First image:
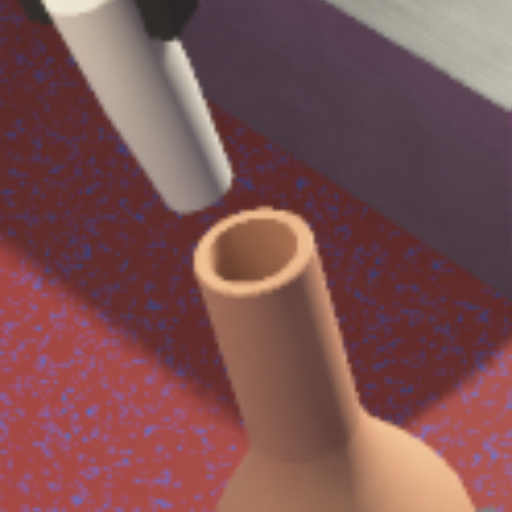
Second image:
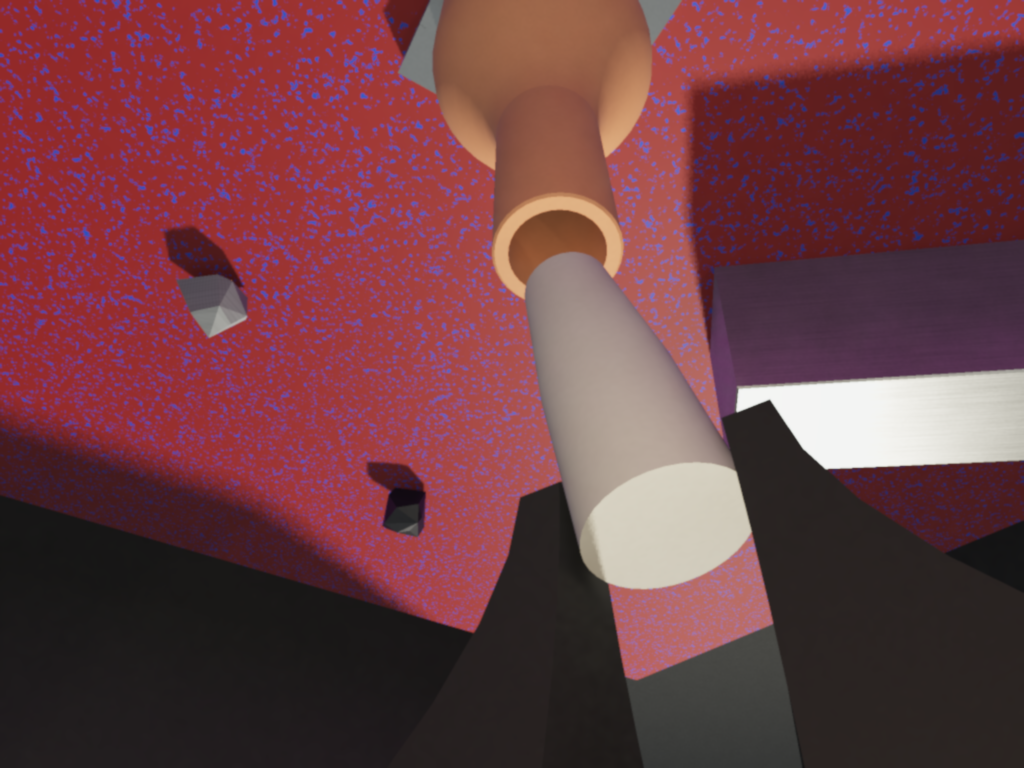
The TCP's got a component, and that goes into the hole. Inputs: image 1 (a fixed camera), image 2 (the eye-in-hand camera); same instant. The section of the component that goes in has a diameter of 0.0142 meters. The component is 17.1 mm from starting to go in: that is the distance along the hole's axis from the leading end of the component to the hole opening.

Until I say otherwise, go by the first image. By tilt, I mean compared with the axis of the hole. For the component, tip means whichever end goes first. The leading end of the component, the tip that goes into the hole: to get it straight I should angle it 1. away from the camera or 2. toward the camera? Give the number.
1
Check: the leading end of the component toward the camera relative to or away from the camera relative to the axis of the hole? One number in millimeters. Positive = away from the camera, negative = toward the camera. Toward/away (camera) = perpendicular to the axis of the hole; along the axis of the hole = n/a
-1.6
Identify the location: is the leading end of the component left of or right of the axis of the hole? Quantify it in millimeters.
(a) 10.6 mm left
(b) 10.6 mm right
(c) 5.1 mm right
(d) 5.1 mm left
d
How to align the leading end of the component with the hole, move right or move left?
Right
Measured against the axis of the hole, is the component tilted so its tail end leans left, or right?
Left
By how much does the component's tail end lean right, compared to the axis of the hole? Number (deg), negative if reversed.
-8
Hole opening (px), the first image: (252, 250)
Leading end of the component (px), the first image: (199, 187)
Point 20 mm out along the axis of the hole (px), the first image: (224, 157)
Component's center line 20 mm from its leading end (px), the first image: (147, 87)
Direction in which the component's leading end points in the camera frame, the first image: [0.36, 0.69, 0.63]
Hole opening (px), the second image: (557, 254)
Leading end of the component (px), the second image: (567, 291)
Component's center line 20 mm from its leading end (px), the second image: (608, 386)
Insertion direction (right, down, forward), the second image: [0.00, -0.68, 0.73]
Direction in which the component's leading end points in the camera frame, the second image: [-0.15, -0.60, 0.79]
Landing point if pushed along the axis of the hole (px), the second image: (560, 222)
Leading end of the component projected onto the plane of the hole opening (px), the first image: (224, 266)
